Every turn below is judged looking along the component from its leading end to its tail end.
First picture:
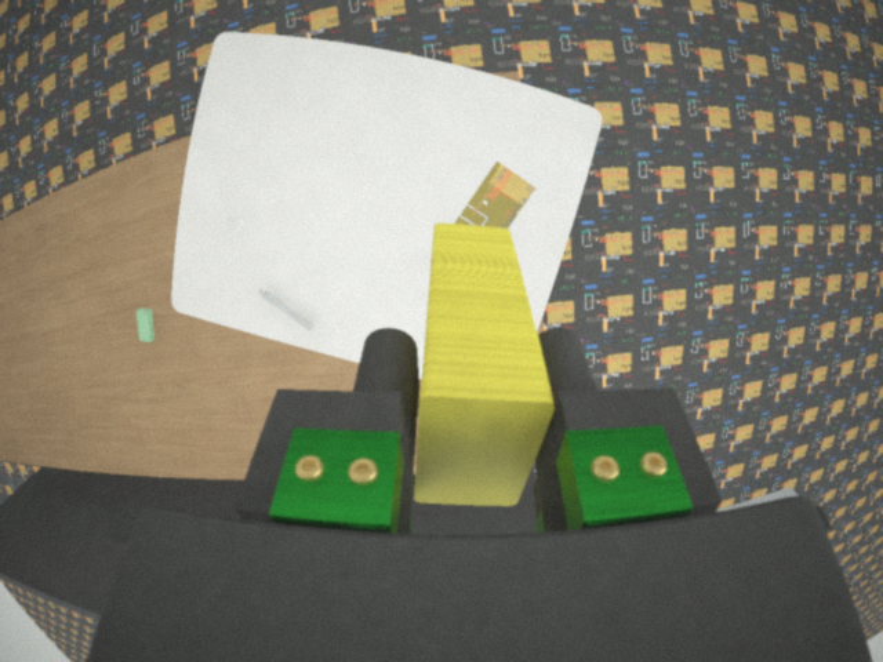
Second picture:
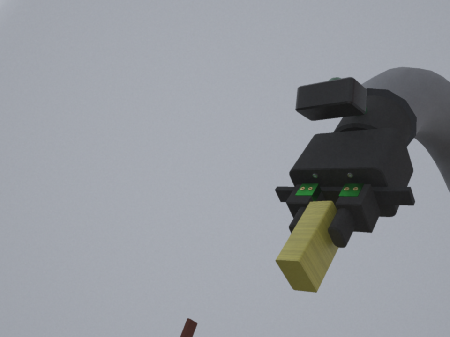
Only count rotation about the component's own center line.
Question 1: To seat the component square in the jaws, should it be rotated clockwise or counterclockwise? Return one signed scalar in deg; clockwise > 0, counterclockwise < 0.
5
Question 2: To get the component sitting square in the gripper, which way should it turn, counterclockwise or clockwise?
Clockwise
